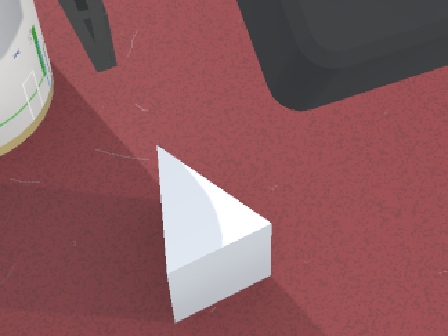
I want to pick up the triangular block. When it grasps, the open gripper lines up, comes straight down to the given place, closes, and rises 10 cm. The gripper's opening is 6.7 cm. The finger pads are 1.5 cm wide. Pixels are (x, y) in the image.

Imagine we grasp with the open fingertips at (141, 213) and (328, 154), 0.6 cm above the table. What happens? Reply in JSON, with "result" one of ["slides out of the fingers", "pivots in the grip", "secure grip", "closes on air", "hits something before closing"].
{"result": "secure grip"}
